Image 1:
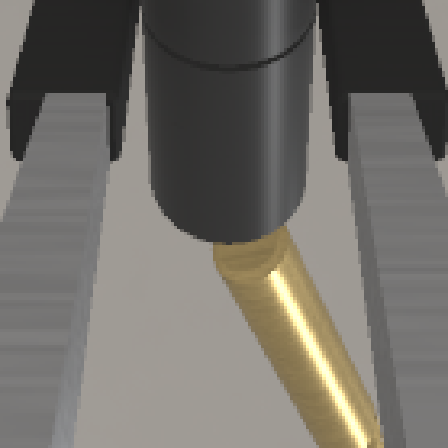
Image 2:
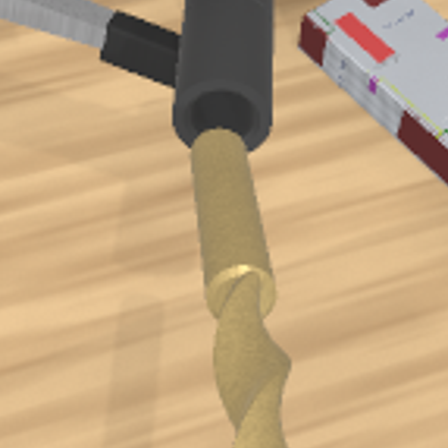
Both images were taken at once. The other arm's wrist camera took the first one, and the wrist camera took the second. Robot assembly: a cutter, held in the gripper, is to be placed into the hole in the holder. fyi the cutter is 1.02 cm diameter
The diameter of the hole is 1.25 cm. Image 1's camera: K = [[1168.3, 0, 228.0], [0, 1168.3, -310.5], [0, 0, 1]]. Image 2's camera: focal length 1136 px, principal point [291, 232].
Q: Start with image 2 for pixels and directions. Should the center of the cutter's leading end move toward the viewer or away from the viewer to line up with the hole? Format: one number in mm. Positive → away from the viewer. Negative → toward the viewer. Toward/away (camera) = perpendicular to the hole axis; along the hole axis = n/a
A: 2.5

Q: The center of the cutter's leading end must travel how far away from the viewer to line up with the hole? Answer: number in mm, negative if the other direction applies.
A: 2.5

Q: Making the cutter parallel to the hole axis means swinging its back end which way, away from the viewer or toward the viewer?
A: Away

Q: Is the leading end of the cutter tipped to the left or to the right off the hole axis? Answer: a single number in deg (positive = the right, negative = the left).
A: -6

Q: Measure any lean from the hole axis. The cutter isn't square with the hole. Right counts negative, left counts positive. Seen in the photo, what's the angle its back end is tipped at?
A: -6°
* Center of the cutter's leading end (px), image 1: [247, 239]
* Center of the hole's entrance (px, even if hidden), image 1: [228, 172]
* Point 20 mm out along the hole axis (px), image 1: [228, 269]
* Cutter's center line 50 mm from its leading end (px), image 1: [344, 422]
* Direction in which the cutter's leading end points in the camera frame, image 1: [-0.30, -0.79, -0.53]
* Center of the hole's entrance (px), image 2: [222, 120]
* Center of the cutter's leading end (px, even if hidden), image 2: [218, 152]
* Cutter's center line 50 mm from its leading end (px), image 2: [242, 299]
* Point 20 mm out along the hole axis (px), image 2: [217, 192]
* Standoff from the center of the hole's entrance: 12.3 mm
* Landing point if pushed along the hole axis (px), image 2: [221, 109]
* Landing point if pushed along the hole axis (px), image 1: [248, 177]
